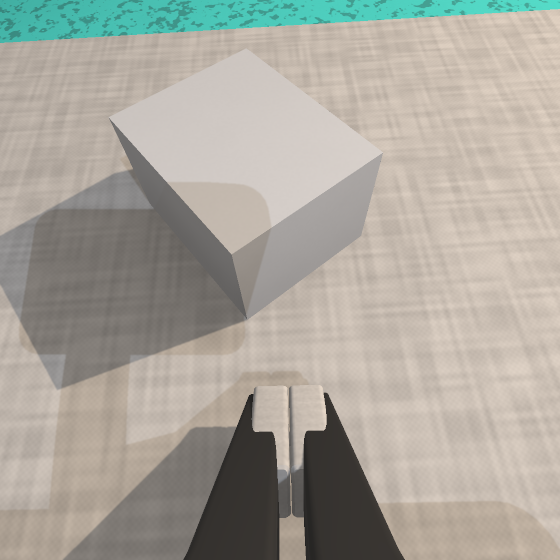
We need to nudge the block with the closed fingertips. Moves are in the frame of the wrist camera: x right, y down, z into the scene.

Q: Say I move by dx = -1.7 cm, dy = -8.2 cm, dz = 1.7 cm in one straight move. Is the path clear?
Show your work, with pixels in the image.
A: Path of the gripper's tip: [288, 407] to [220, 69]
Height above the table: 0.7 cm to 3.1 cm
After 2.2 cm, a finger hits the block at [239, 287].
Answer: No.

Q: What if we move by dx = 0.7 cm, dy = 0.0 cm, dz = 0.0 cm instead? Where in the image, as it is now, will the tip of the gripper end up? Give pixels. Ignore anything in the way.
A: [320, 406]
